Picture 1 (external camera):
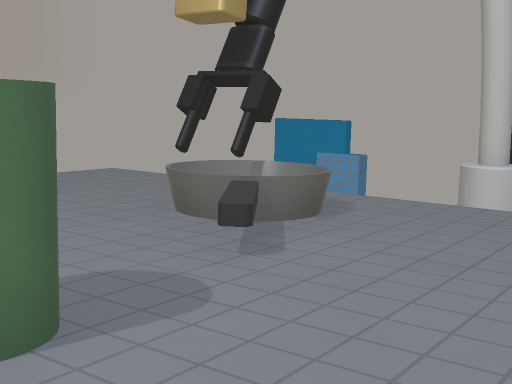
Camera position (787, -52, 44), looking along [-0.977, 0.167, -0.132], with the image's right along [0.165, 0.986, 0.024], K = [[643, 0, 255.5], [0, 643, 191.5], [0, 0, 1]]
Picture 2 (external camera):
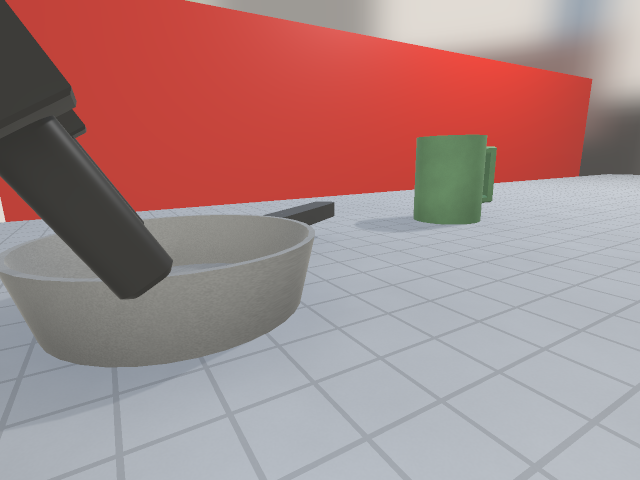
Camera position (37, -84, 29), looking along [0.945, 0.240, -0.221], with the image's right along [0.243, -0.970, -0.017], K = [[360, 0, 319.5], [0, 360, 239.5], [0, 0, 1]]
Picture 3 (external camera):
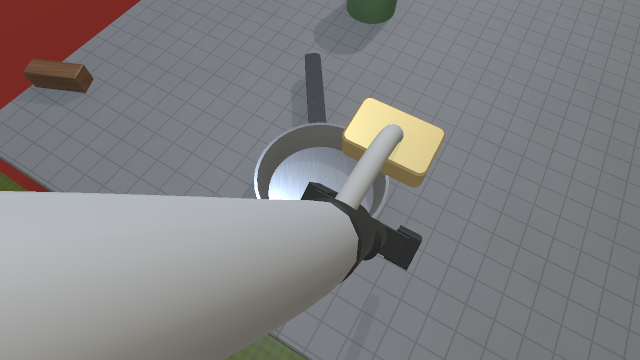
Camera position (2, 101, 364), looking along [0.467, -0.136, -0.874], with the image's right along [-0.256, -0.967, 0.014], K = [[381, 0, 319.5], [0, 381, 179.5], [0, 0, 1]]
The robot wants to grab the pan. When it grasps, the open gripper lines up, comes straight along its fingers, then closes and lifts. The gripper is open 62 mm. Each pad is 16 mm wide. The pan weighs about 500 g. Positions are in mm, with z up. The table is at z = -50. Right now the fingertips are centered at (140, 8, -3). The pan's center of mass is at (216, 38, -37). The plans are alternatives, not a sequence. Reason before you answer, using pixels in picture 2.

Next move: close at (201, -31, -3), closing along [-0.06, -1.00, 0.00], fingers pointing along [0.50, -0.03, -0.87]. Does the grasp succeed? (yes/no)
Open fingertips: (240, 223) and (360, 228)
Their height above the table: 47 mm
Way in: clear.
Between the pads: nothing. They close 6 mm short of it.
Answer: no

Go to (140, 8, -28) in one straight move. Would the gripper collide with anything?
Path of the gripper's tip: (138, 254) to (147, 319)
Height above the table: 47 mm to 22 mm
Nothing is in the way.
Answer: No

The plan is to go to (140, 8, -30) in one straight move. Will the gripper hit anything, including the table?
Path of the gripper's tip: (138, 254) to (147, 325)
Height above the table: 47 mm to 20 mm
Nothing is in the way.
Answer: No
